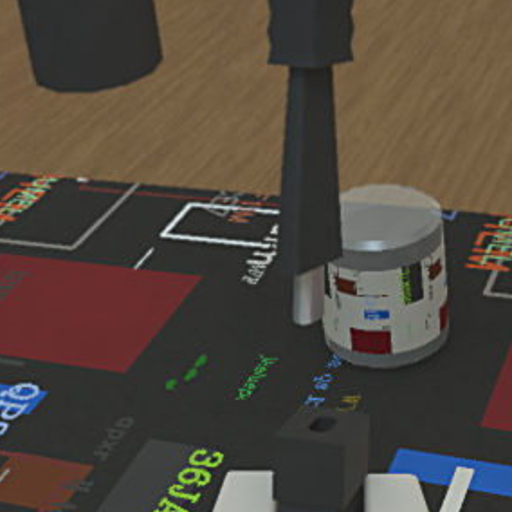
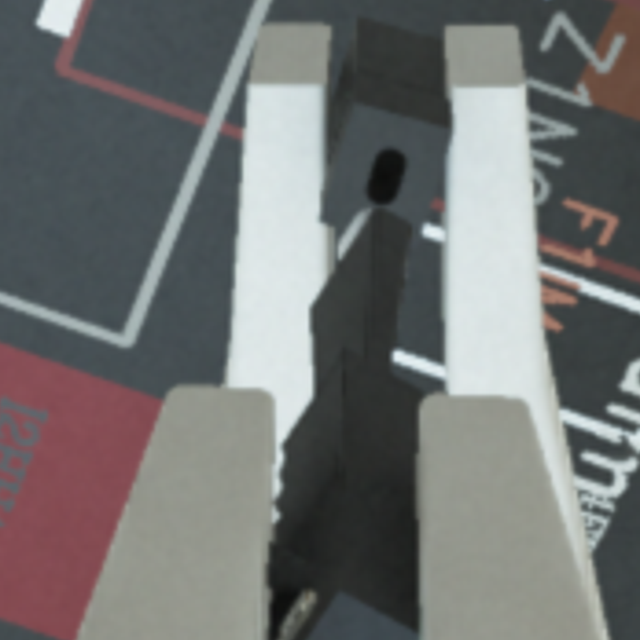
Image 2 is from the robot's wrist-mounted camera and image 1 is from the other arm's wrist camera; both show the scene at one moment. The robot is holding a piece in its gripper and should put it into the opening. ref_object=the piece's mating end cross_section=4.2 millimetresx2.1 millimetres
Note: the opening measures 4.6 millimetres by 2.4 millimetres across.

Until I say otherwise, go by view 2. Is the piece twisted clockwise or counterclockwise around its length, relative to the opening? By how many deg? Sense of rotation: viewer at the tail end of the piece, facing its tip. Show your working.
Across its tip, its midline runs from (349, 226) to (374, 241)
Matched to the opening, that would run from (347, 230) to (376, 238)
So it's rolled about 15° clockwise
So: 15° clockwise
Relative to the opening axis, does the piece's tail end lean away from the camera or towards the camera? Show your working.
Tip at (361, 234)
30 mm back along its center line: (351, 447)
If it were straight, that would be at (358, 427)
The difference has a component of 21.2 px away from the camera
At about 16.07 px/mm, that's 21.2 / 16.07 = 1.3 mm
Its tail end leans asin(1.3 / 30) = 2° that way, so its tip points towards the camera
So: Away
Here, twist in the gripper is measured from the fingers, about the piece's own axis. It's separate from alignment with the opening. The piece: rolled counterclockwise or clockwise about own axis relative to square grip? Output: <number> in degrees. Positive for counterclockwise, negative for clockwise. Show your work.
Across its tip, its midline runs from (349, 226) to (374, 241)
Square in the fingers, that would run from (347, 233) to (376, 234)
So it's rolled about 29° clockwise
So: -29
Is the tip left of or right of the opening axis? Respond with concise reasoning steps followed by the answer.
Tip at (361, 234), opening at (386, 177)
Gap along the axis ≈ 11.4 mm
Pushed straight in, it lands at (363, 176)
Its miss has a component of 23.3 px left
Scale that way ≈ 13.5 px/mm
Offset = 23.3 / 13.5 = 1.7 mm
So: Left
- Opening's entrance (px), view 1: (322, 424)
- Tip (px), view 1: (308, 318)
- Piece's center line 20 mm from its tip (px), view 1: (310, 128)
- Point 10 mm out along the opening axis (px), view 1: (325, 332)
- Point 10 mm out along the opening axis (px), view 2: (386, 226)
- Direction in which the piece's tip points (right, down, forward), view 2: [0.03, -0.22, 0.97]
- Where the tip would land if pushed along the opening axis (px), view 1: (306, 423)
